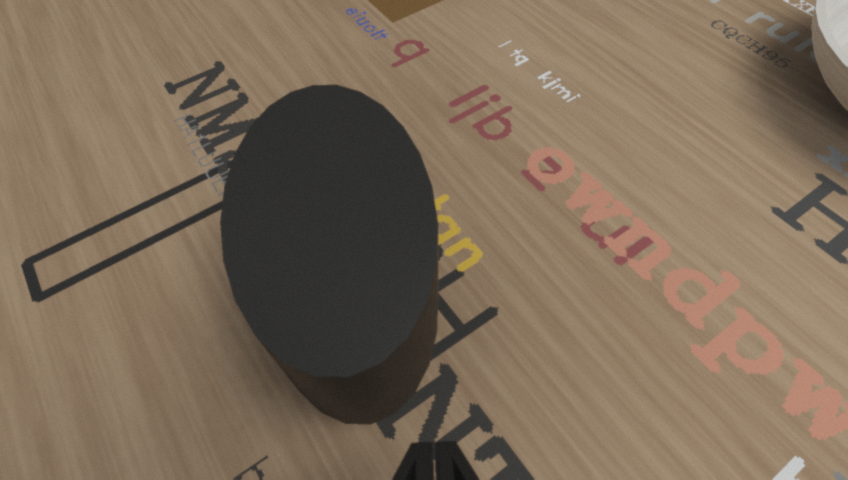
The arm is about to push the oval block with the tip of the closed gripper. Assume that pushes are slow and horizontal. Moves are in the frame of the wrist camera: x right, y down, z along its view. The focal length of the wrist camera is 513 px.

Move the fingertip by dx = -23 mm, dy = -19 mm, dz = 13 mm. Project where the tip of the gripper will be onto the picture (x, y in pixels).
(319, 338)

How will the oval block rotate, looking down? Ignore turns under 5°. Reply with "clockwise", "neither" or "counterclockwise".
clockwise
